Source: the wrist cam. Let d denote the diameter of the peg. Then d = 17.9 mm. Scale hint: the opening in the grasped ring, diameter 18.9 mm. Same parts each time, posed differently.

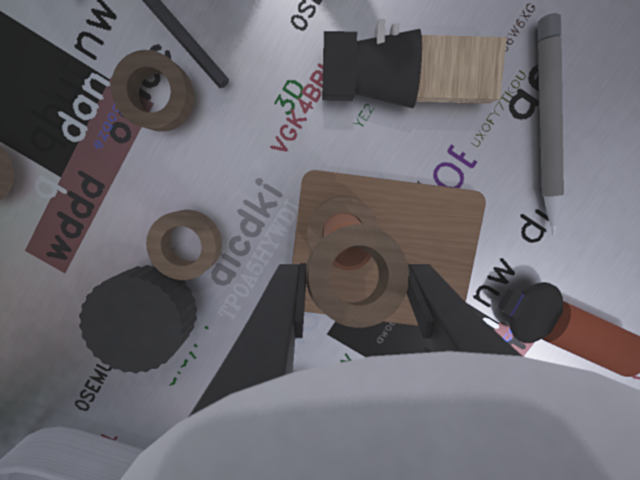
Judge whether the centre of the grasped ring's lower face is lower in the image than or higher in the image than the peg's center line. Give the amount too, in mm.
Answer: Lower, 8.3 mm

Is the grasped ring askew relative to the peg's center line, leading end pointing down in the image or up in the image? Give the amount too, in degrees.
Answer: Down, 14 degrees

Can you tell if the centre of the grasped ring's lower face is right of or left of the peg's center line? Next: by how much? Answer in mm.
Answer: Right, 0.5 mm
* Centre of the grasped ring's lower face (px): (352, 274)
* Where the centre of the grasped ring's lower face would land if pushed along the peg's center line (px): (350, 270)
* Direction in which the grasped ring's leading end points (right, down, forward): [-0.14, 0.07, 0.99]

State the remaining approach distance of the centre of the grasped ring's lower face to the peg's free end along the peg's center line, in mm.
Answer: Can't tell exactly from nearly end-on: probably 1 to 15 mm. A side view would help.

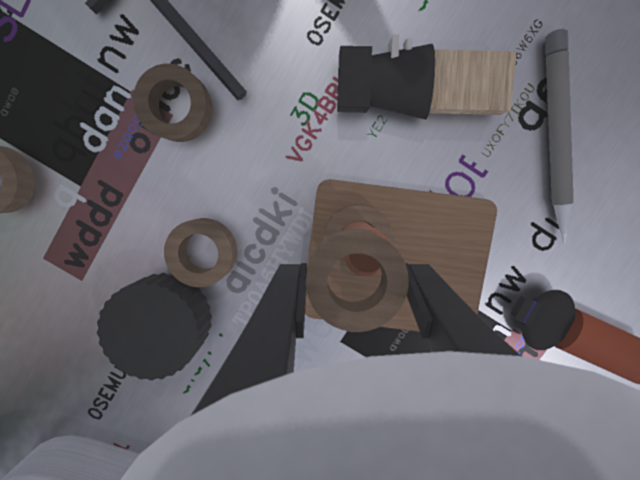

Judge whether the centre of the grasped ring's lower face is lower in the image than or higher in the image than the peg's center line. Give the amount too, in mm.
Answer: Lower, 5.9 mm

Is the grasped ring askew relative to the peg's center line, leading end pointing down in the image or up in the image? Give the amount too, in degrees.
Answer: 0 degrees

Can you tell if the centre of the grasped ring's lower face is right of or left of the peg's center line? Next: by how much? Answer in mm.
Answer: Left, 5.8 mm
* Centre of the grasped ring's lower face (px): (353, 274)
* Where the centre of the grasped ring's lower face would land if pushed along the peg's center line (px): (351, 269)
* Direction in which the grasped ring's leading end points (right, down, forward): [-0.01, -0.14, 0.99]

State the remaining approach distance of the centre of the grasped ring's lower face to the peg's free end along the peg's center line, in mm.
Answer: Can't tell exactly from nearly end-on: probably 3 to 17 mm. A side view would help.

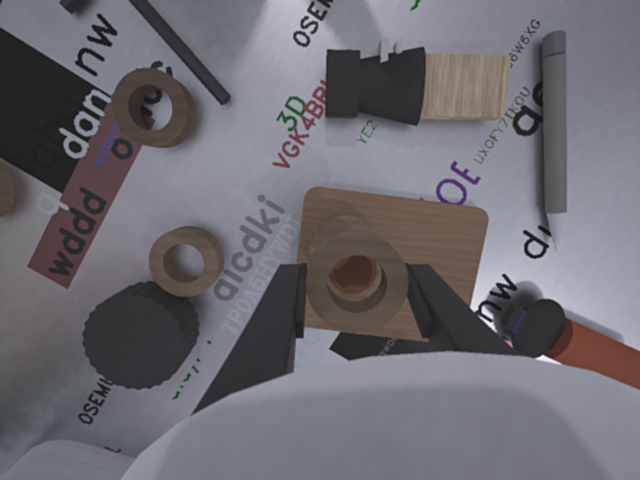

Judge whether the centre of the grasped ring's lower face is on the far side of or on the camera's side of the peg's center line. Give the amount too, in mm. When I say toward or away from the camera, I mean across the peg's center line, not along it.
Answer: 0.0 mm

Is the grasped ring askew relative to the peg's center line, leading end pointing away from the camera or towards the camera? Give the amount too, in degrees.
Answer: 0 degrees

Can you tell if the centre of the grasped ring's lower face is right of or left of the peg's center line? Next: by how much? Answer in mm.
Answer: 0.0 mm
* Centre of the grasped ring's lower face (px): (354, 274)
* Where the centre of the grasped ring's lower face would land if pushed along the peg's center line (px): (352, 271)
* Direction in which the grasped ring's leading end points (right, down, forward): [0.00, -0.18, 0.98]
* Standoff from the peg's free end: 4.3 mm

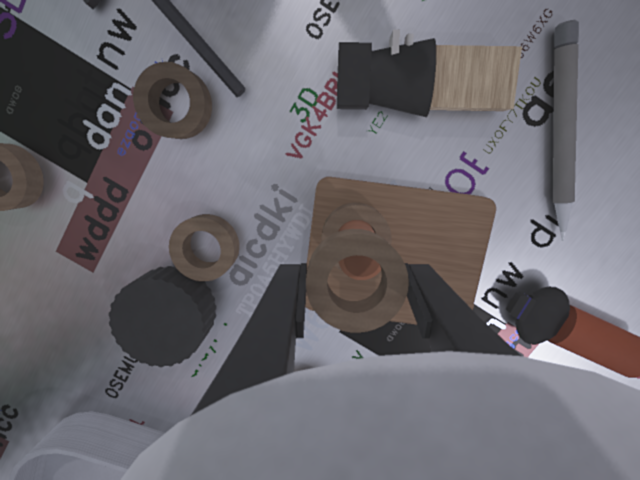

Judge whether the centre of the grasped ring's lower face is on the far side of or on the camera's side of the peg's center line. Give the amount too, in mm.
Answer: Far side, 1.2 mm

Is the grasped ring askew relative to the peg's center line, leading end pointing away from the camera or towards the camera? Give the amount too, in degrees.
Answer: Away, 2 degrees

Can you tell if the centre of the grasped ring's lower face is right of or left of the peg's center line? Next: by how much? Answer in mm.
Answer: Left, 4.2 mm
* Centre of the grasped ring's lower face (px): (354, 274)
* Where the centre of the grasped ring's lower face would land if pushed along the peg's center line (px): (352, 264)
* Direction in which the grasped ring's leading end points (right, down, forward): [0.00, -0.18, 0.98]
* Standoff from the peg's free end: 11.9 mm

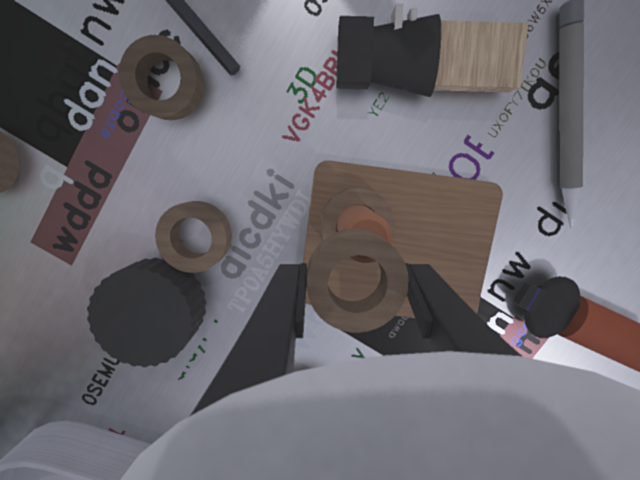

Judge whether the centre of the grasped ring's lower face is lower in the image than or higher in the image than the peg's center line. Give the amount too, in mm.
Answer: Lower, 11.9 mm

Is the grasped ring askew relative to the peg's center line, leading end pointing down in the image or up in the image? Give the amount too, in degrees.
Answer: 0 degrees

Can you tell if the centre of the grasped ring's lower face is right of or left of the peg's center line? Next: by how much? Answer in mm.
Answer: Left, 4.9 mm
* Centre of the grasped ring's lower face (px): (353, 274)
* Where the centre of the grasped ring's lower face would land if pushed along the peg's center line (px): (352, 272)
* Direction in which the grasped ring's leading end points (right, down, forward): [-0.05, -0.18, 0.98]

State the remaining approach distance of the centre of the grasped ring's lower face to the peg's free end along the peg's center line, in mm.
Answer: Can't tell exactly from nearly end-on: probably 0 to 12 mm. A side view would help.

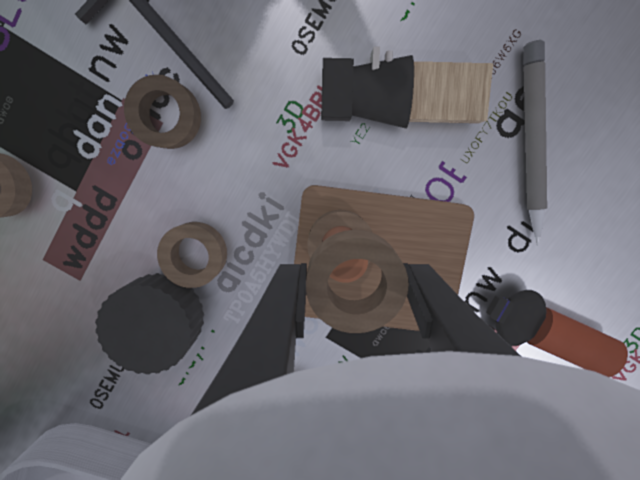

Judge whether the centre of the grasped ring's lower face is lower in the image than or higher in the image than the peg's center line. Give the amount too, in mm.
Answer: Lower, 0.5 mm

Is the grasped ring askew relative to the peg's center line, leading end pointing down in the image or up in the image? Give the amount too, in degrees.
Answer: Up, 5 degrees

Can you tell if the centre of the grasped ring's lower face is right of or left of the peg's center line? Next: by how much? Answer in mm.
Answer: Right, 1.6 mm
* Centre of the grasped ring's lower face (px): (354, 275)
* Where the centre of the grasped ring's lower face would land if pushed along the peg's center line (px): (350, 263)
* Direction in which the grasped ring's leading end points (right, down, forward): [0.00, -0.26, 0.96]

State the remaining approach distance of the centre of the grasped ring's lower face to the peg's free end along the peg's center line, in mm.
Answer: Can't tell exactly from nearly end-on: probably 11 to 27 mm. A side view would help.

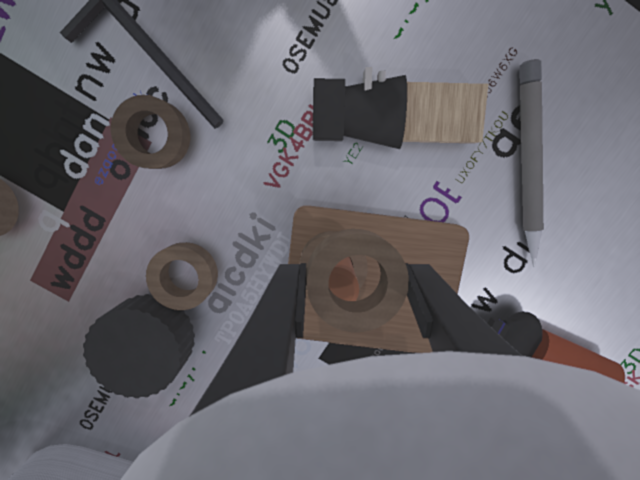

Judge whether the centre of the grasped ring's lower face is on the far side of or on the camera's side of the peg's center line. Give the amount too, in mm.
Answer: Camera's side, 8.4 mm

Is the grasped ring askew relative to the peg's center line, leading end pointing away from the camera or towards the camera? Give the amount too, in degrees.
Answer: 0 degrees

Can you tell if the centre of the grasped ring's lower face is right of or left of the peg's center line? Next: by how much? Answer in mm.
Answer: Right, 7.2 mm
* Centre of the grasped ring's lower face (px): (353, 274)
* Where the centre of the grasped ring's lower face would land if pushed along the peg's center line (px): (350, 266)
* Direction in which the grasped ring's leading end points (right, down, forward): [-0.06, -0.17, 0.98]
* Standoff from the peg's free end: 11.3 mm

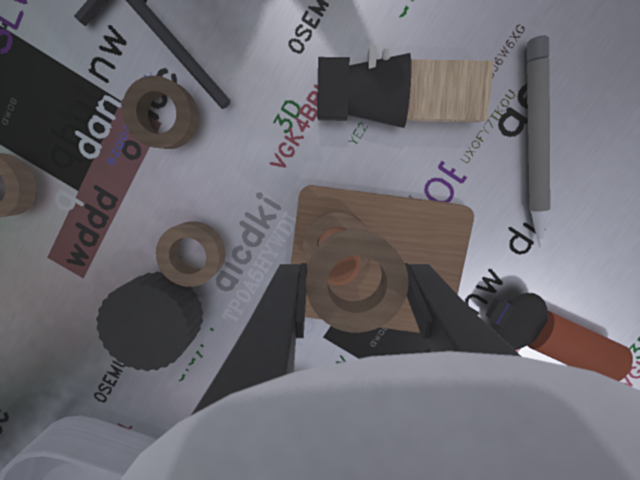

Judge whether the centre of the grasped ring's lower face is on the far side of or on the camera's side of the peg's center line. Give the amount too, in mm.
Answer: Camera's side, 0.1 mm

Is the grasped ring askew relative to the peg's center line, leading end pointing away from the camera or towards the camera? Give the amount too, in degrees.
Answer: Away, 1 degree

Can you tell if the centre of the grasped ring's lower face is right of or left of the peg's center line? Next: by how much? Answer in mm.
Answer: Right, 5.5 mm
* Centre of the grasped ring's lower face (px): (354, 274)
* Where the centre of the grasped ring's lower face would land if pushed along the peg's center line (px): (351, 263)
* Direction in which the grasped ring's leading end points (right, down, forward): [0.00, -0.18, 0.98]
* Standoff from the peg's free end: 15.5 mm
